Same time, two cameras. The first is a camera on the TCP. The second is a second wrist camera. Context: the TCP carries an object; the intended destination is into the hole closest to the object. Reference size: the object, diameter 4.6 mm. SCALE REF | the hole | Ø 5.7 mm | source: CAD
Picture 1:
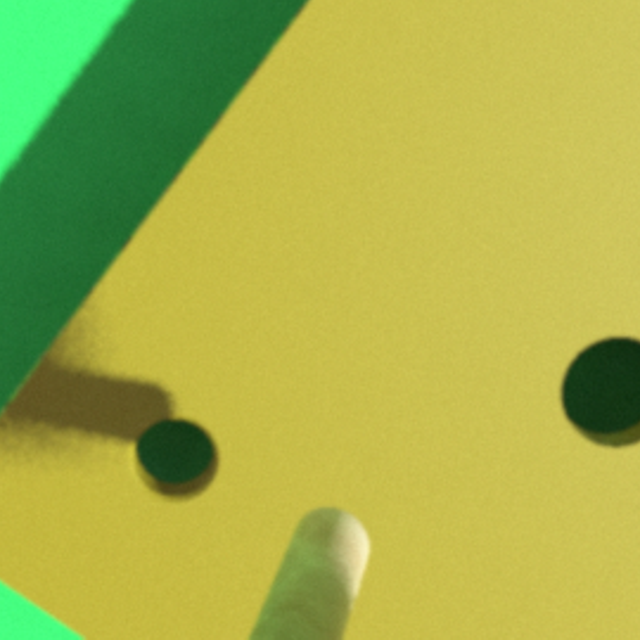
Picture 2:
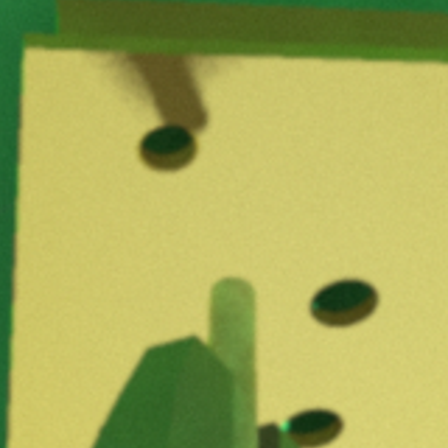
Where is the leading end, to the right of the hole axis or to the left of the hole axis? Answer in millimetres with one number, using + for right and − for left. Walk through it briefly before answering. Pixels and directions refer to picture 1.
Leading end at (330, 543), hole at (174, 459)
Gap along the axis ≈ 12.8 mm
Pushed straight in, it lands at (313, 457)
Its miss has a component of 139.5 px right
Scale that way ≈ 14.37 px/mm
Offset = 139.5 / 14.37 = 9.7 mm
Answer: +9.7

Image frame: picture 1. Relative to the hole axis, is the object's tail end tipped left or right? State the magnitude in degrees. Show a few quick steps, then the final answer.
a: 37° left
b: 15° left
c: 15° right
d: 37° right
Leading end at (330, 543)
10 mm back along its center line: (298, 632)
If it were straight, that would be at (348, 634)
The difference has a component of 49.3 px left
At about 19.22 px/mm, that's 49.3 / 19.22 = 2.6 mm
Its tail end leans asin(2.6 / 10) = 15° that way, so its leading end points right
Answer: b
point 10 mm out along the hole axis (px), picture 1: (169, 524)
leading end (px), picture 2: (232, 296)
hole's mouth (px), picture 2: (168, 148)
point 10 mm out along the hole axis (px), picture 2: (178, 217)
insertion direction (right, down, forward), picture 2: [-0.16, -0.71, 0.69]
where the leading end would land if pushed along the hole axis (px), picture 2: (217, 207)

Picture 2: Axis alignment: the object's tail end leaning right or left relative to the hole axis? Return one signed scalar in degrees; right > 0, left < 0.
-6

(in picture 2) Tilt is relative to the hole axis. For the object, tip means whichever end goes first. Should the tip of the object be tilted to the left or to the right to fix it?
The tip should be tilted to the left.
